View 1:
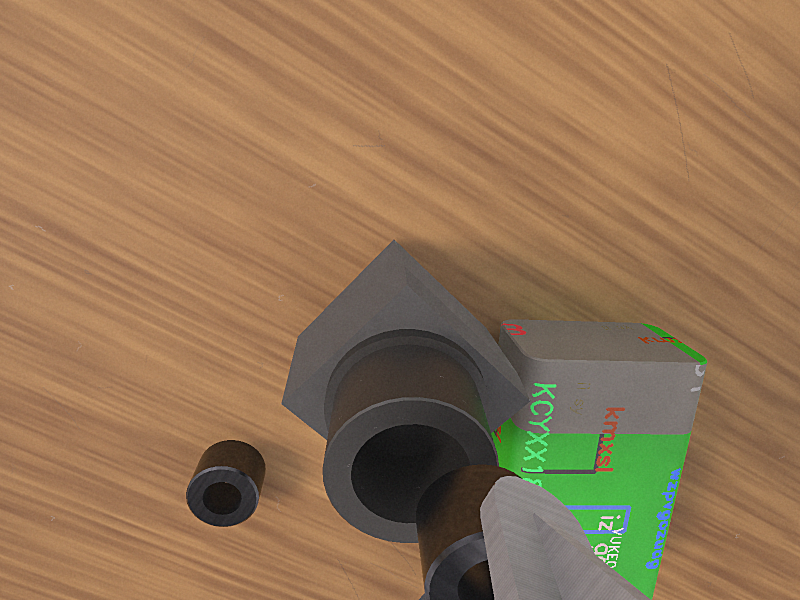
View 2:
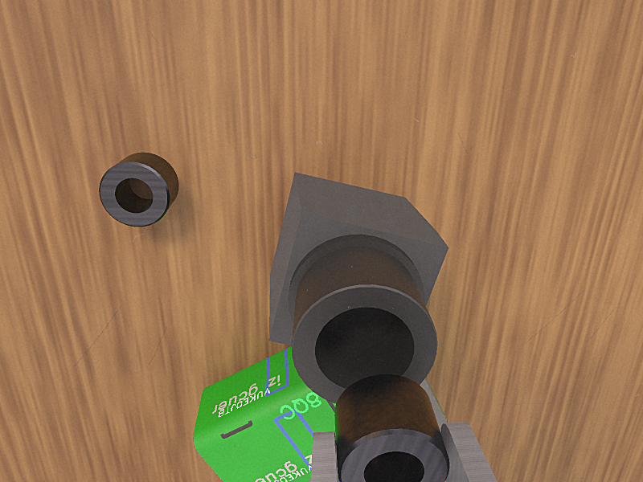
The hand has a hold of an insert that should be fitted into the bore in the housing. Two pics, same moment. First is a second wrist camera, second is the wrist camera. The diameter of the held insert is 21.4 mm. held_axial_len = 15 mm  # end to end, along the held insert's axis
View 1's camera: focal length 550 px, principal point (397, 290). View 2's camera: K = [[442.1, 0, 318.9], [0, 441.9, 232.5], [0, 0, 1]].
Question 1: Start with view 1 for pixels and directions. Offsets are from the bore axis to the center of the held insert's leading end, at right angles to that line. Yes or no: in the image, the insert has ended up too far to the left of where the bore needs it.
No
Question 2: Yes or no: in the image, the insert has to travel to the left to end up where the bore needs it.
Yes
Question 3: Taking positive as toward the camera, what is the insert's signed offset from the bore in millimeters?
-3.9 mm
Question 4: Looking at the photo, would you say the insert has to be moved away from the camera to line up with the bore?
No
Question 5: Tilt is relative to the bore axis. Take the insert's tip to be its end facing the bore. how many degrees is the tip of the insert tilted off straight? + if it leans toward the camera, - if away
+2°
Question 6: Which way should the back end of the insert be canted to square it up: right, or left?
It should be canted left.
